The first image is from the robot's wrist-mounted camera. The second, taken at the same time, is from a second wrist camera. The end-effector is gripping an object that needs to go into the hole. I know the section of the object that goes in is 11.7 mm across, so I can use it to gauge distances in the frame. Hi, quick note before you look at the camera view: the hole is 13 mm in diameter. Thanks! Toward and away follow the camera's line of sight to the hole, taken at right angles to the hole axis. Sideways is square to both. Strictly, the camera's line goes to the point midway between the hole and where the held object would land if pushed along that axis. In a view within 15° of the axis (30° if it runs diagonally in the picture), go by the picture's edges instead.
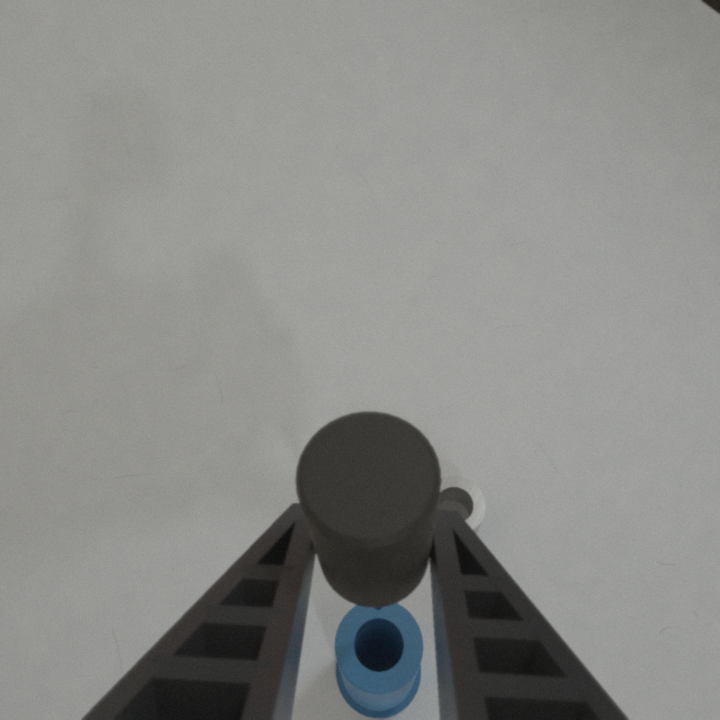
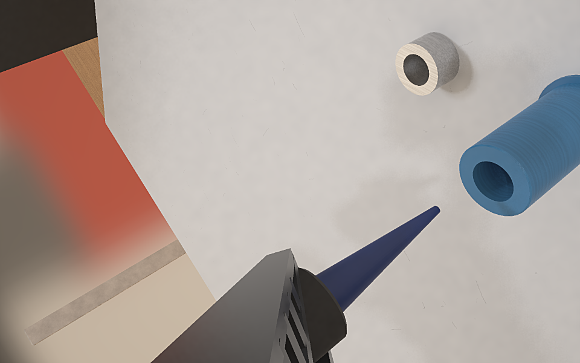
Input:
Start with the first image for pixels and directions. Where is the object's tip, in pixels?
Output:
(378, 605)
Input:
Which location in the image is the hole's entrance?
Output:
(378, 644)
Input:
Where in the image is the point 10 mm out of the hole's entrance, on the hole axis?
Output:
(379, 637)
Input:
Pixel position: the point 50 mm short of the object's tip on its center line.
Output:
(373, 541)
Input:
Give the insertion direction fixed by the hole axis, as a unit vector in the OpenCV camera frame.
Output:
[0.02, 0.54, 0.84]
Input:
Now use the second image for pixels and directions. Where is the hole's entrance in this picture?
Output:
(492, 181)
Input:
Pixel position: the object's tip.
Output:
(436, 209)
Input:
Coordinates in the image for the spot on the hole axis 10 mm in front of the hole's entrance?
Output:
(470, 198)
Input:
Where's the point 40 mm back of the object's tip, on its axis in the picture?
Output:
(331, 291)
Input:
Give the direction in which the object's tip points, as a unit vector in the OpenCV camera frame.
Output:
[0.77, -0.49, 0.41]
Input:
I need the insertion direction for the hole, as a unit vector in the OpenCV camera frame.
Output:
[0.78, -0.47, 0.42]
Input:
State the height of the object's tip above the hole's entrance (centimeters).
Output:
1.72 cm
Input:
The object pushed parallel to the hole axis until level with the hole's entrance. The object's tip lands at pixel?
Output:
(475, 180)
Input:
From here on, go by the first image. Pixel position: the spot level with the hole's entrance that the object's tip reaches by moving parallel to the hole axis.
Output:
(378, 620)
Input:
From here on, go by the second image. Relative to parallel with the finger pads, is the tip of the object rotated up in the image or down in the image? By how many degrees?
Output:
Up, 2°
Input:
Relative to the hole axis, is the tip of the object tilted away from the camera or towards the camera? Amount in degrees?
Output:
Towards, 1°
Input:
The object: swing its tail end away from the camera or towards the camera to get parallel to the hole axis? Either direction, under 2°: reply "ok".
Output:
ok
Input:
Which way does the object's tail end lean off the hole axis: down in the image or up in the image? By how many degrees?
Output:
Down, 1°
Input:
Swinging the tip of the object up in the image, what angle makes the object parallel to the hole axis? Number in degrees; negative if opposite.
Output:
-1
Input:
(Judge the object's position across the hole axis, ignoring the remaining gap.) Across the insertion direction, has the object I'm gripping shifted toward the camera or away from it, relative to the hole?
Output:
It has shifted away from the camera.
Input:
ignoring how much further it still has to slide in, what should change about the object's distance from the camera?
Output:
make it closer
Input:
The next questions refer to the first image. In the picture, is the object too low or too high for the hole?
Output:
It's too high in the picture.
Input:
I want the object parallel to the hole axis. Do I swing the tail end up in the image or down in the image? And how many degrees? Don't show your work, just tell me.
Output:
0°
